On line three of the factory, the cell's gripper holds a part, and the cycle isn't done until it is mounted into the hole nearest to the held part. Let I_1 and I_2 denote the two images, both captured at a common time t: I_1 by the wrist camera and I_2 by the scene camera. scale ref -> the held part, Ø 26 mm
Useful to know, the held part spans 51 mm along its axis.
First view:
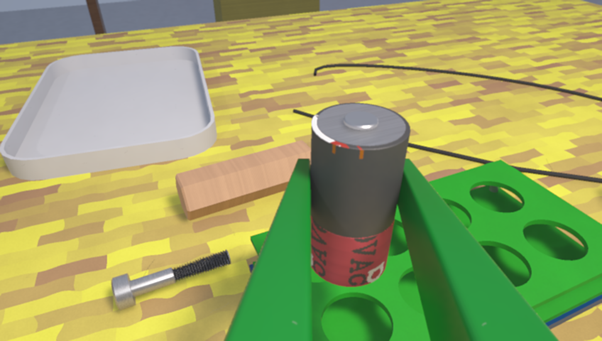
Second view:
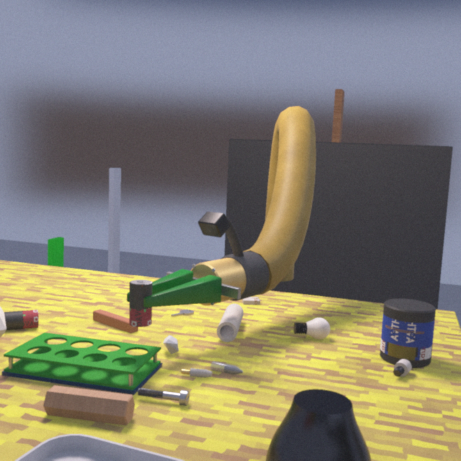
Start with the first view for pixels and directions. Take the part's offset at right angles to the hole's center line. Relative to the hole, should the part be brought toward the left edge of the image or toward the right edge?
It should be brought toward the right edge.

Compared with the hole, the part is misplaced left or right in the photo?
Left
